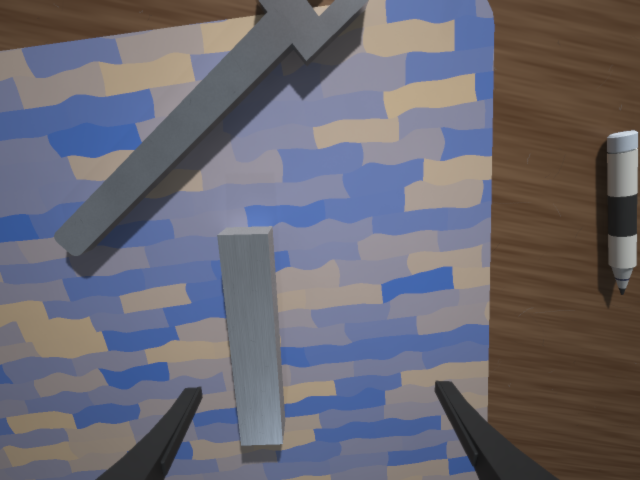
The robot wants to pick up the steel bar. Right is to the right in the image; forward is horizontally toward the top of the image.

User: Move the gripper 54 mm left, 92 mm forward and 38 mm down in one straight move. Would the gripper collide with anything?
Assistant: No

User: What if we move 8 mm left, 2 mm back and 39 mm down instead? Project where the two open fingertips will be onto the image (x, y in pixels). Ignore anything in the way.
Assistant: (214, 334) and (386, 331)

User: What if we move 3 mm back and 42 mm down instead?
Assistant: (234, 333) and (402, 329)

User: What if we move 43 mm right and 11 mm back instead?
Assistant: (325, 415) and (549, 409)

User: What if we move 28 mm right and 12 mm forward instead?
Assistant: (281, 361) and (518, 356)

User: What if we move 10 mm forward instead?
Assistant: (199, 367) and (437, 361)

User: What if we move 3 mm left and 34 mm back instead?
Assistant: (202, 468) and (417, 462)

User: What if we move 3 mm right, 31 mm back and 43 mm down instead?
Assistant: (243, 381) and (403, 377)
